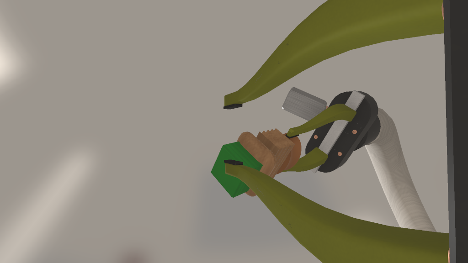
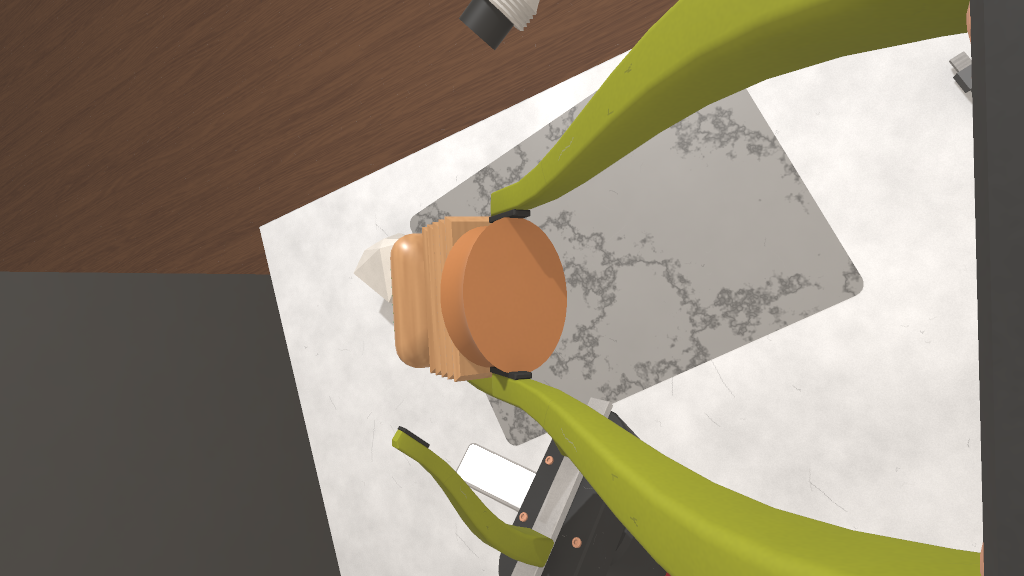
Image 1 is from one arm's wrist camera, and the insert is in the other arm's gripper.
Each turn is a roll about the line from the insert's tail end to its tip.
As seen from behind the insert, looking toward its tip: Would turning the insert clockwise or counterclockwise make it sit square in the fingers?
Clockwise

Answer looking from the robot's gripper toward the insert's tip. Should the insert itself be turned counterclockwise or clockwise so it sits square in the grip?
Clockwise
